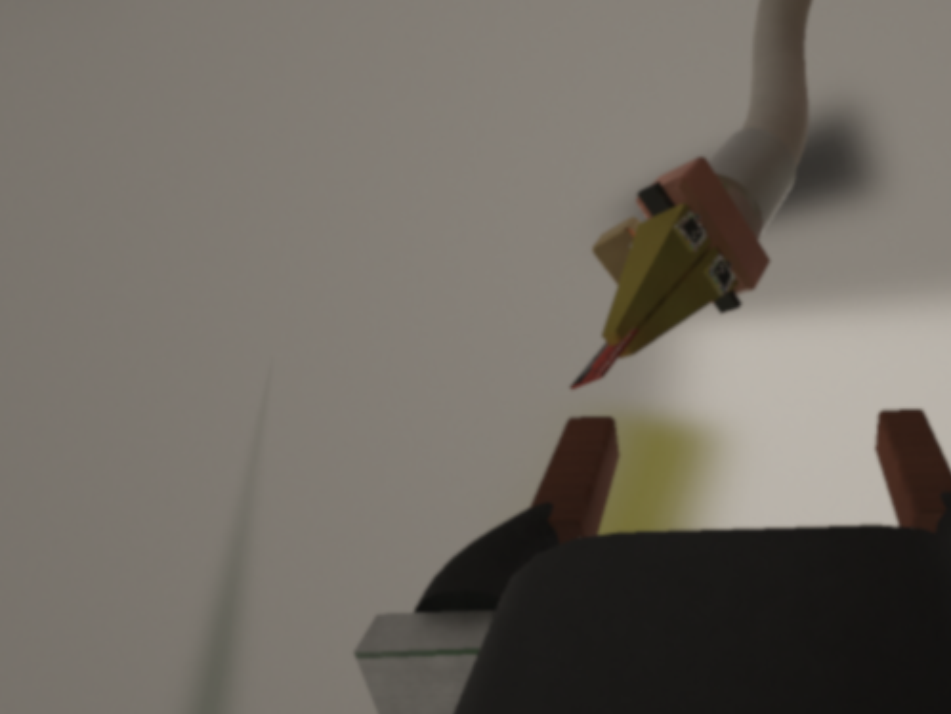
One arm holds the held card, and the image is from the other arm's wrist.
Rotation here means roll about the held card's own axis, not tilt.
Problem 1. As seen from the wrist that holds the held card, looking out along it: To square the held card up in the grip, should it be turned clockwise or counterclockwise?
Counterclockwise
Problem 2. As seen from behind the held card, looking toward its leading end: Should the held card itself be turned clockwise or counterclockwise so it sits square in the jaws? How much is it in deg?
6° counterclockwise
